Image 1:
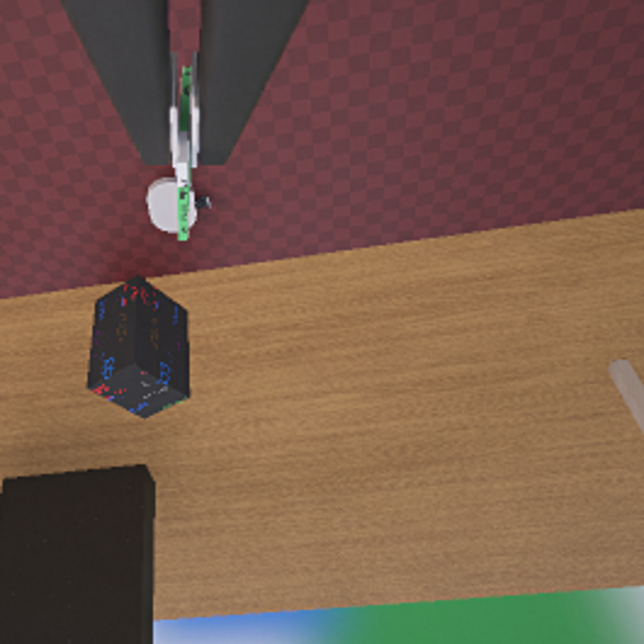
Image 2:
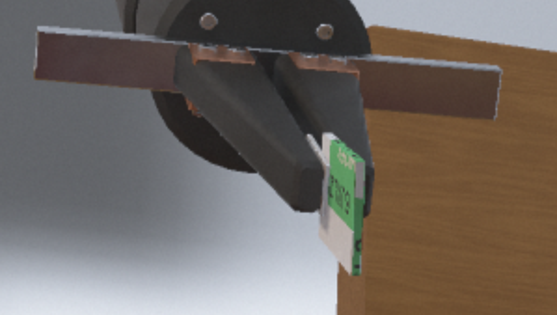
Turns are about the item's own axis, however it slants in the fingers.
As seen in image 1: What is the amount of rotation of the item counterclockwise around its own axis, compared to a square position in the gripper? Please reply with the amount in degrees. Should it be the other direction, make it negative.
-3
